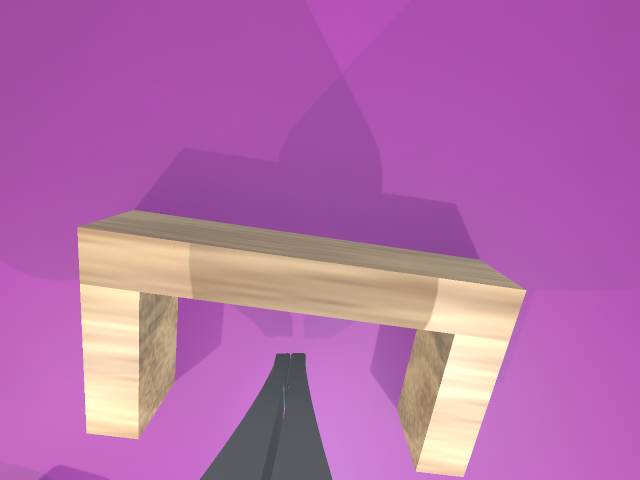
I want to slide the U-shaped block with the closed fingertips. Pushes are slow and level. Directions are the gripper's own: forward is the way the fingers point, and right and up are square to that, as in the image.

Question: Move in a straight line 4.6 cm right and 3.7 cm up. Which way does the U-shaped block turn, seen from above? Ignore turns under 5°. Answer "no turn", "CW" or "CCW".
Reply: CCW

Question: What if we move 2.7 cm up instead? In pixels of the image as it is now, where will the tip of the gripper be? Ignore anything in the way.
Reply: [288, 293]

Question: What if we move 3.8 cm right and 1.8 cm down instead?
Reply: [393, 405]

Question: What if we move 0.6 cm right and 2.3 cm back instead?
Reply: [304, 413]

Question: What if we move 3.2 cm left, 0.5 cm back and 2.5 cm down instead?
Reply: [204, 431]
